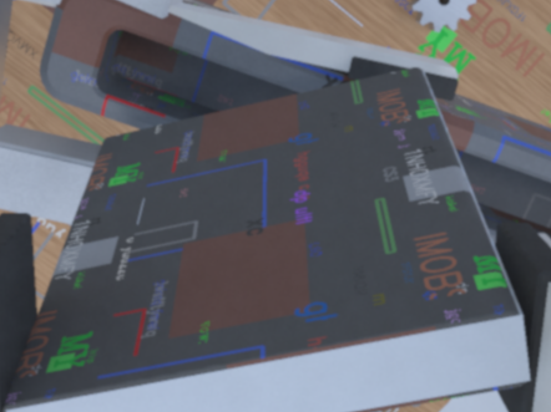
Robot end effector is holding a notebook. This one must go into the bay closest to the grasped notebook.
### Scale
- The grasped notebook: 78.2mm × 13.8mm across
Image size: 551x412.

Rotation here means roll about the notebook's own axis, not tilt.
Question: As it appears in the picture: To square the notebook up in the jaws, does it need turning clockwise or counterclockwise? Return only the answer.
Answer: clockwise
